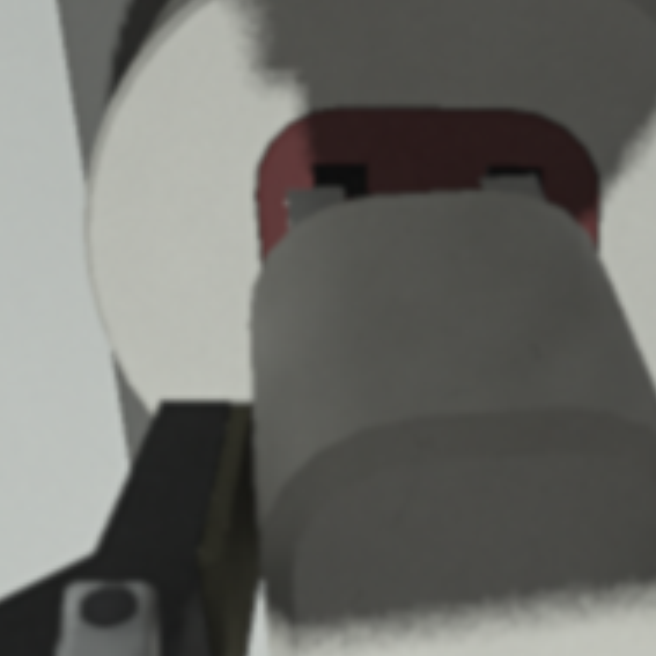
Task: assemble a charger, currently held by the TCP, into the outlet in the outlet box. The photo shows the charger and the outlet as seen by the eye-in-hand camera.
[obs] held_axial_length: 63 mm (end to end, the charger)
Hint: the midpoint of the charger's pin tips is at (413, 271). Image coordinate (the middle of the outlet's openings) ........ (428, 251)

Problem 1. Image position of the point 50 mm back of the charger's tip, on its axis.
(468, 525)
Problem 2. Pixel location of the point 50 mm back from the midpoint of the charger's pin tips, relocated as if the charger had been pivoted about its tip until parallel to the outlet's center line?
(381, 523)
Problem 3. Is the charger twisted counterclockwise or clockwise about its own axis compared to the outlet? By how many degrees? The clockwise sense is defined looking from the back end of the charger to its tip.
0.0°
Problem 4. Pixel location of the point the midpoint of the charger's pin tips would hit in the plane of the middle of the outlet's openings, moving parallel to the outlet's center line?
(421, 206)
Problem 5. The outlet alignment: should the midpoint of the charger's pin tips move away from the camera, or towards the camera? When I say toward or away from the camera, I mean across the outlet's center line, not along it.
Away
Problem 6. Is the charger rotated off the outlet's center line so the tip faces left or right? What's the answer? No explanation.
Left
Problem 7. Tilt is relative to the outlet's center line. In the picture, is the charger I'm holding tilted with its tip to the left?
Yes
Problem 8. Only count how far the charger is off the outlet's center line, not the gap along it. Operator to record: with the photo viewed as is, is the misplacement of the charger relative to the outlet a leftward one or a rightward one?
Leftward
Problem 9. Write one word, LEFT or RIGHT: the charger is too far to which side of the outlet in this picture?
LEFT
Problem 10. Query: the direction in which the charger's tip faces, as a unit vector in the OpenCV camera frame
[-0.13, -0.60, 0.79]
